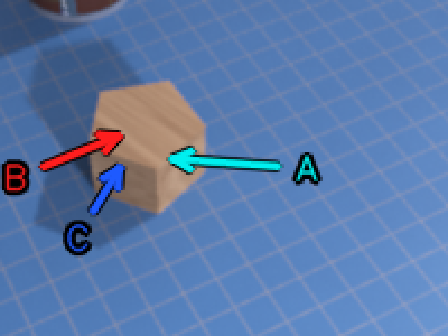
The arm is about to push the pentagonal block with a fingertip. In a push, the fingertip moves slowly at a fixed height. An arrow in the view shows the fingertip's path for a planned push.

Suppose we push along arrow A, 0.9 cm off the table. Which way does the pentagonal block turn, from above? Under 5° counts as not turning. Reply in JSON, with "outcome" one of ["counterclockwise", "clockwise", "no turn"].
{"outcome": "no turn"}
